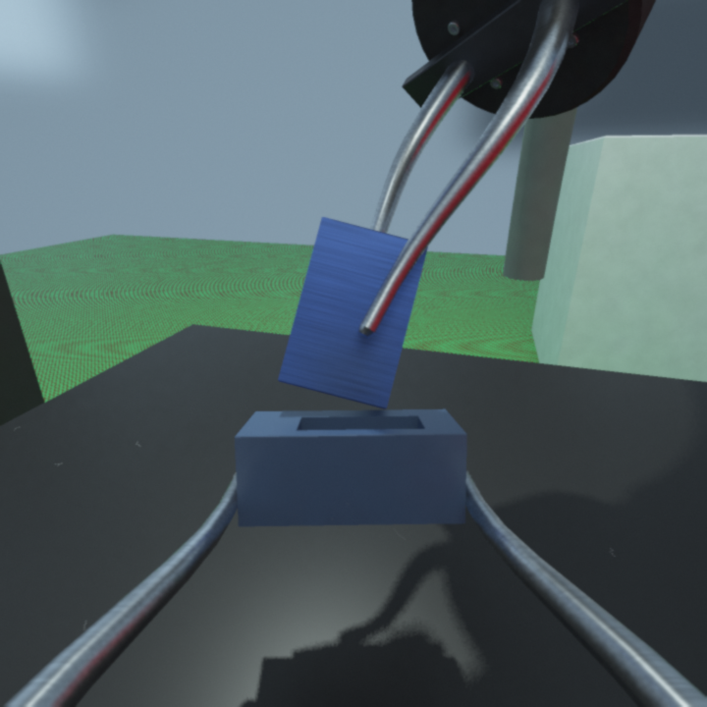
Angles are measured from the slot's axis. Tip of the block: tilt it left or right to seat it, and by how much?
Right by 15.4°

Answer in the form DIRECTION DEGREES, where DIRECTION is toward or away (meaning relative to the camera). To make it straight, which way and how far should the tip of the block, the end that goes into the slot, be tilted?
away 9.4

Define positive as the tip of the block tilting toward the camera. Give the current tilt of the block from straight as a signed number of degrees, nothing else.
9.4

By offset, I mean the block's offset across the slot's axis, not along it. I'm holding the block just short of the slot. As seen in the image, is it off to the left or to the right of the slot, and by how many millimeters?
To the left, 8.4 mm

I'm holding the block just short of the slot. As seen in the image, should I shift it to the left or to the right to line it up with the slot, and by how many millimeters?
To the right, 8.4 mm

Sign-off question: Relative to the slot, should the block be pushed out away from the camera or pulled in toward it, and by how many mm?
In toward the camera, 14.0 mm

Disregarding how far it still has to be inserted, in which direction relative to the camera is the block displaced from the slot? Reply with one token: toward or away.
away
